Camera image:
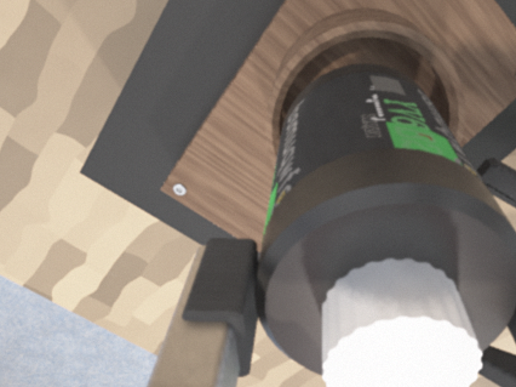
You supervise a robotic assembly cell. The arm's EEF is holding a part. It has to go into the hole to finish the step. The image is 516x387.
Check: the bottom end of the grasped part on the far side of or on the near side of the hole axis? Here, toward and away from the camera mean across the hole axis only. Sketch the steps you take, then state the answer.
Leading end at (358, 146), hole at (364, 135)
Gap along the axis ≈ 1.9 mm
Pushed straight in, it lands at (358, 144)
Its miss has a component of 6.7 px to the far side
Scale that way ≈ 3.29 px/mm
Offset = 6.7 / 3.29 = 2.0 mm
Final answer: Far side
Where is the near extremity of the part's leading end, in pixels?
(342, 73)
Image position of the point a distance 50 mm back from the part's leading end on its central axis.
(378, 249)
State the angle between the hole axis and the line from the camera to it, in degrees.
22°
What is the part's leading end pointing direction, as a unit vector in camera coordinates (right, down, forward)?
[-0.01, -0.64, 0.77]
